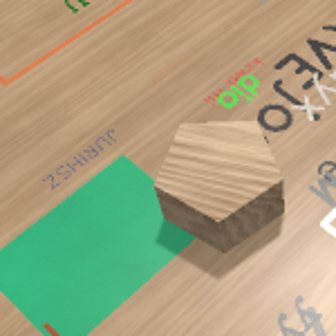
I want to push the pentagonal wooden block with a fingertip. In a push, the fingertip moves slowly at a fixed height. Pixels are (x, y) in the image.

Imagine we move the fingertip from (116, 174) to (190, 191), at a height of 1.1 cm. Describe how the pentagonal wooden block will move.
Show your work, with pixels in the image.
In the image, it goes mostly right.
The center of mass is at (221, 182).
The push's line passes below the center of mass.
Pushing right, below the center of mass, turns it counterclockwise.
Answer: It slides, and turns counterclockwise by about 20° (seen from above).
